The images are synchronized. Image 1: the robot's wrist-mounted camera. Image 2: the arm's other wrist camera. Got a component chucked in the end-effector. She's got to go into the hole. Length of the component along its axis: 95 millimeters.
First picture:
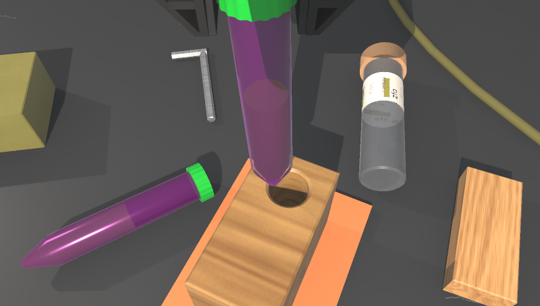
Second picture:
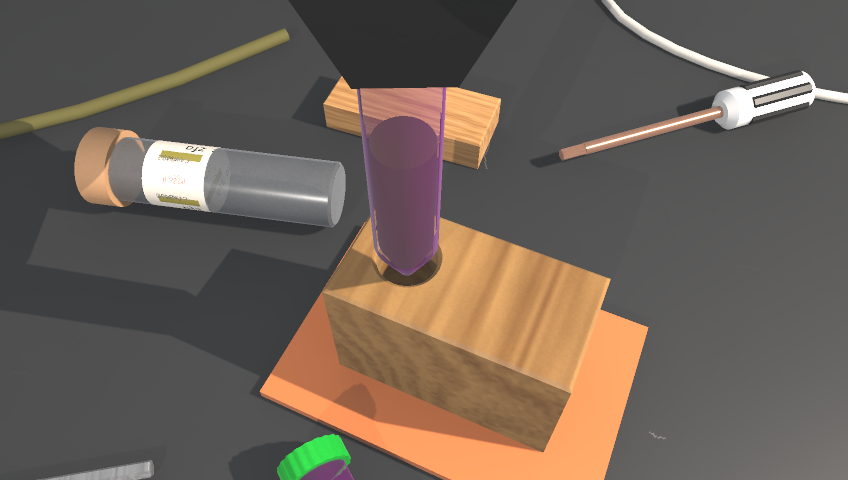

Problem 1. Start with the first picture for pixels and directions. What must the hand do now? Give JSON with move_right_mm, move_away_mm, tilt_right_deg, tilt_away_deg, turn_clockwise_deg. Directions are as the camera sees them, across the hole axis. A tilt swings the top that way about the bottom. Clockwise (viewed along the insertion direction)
{"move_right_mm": 6.6, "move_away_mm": 0.5, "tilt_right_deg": 3, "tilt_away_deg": 1, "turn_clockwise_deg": 0}
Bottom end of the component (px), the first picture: [273, 182]
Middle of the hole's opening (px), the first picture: [288, 187]
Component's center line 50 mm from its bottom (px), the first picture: [266, 100]
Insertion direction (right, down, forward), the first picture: [-0.01, 0.58, 0.82]
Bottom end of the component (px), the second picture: [406, 268]
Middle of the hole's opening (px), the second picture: [407, 257]
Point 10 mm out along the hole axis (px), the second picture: [406, 236]
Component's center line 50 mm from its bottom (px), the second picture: [403, 150]
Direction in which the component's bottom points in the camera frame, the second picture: [-0.01, 0.52, 0.85]
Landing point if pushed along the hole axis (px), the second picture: [407, 277]
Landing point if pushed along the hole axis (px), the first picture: [273, 187]
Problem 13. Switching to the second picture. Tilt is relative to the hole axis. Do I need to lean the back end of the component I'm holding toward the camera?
No.
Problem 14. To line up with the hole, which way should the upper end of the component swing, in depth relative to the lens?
Away from the lens
